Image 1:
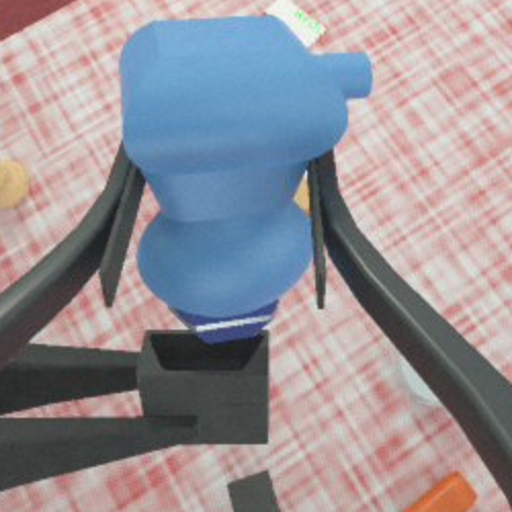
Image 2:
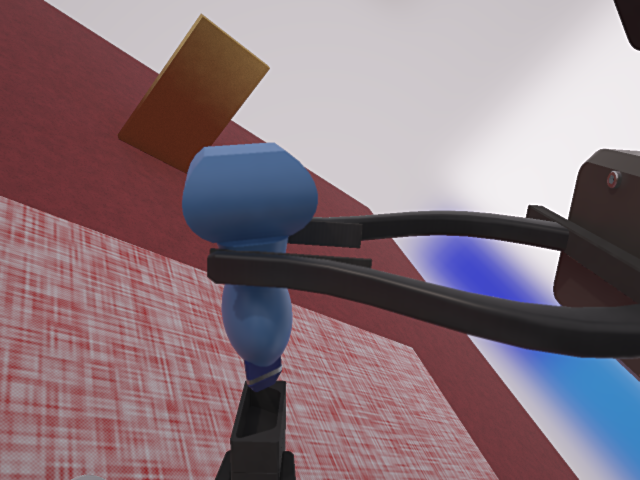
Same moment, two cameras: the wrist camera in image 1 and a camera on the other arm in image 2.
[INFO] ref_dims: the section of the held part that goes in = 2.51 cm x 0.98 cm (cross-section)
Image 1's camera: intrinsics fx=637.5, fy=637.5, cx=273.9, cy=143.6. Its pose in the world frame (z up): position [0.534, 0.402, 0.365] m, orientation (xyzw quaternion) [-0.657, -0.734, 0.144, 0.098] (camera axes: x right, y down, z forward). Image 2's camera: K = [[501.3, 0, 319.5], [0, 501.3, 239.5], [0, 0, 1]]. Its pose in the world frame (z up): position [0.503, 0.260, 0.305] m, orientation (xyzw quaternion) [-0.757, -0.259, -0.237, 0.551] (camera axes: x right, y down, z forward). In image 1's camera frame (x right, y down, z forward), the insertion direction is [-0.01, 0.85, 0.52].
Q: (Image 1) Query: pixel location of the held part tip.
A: [229, 329]
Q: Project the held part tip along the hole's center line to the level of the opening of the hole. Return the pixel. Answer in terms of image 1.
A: [230, 351]
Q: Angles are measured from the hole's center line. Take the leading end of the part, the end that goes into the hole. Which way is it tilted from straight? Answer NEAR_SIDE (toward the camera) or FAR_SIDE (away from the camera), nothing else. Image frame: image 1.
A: NEAR_SIDE
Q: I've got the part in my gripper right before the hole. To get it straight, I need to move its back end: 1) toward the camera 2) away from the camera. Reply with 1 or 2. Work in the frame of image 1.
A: 1
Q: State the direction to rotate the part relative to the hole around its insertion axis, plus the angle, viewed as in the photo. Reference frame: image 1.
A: clockwise, 12.6°
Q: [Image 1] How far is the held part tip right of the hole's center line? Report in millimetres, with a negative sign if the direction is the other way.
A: 5.5
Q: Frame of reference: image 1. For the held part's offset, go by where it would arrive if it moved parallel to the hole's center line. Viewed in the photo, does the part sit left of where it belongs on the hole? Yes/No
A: No
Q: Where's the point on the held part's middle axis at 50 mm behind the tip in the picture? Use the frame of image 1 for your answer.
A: [224, 112]
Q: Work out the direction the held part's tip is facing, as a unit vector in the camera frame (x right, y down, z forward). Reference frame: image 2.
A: [0.05, 0.96, 0.29]
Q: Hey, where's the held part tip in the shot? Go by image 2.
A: [262, 375]
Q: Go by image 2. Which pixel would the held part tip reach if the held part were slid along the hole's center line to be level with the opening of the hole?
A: [262, 396]
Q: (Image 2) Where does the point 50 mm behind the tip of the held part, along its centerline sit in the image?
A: [247, 204]
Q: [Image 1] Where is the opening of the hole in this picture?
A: [204, 351]
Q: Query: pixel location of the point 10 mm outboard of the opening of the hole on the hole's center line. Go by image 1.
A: [202, 319]
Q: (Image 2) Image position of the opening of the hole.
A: [260, 408]
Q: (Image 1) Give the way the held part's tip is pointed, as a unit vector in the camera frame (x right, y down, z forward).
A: [-0.01, 0.89, 0.46]
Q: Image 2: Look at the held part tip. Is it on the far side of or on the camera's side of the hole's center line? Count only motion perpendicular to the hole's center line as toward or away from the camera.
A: Far side
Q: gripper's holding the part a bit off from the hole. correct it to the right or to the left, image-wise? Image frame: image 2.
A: to the left
